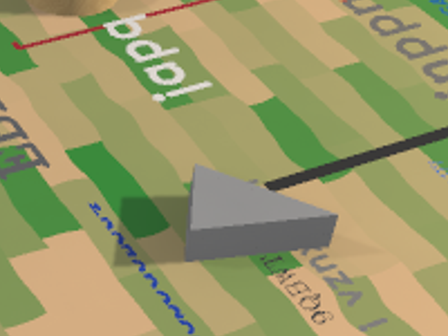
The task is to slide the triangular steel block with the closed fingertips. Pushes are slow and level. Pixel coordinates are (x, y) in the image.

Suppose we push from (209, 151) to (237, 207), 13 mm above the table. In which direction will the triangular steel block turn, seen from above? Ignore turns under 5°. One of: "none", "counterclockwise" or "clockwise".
counterclockwise
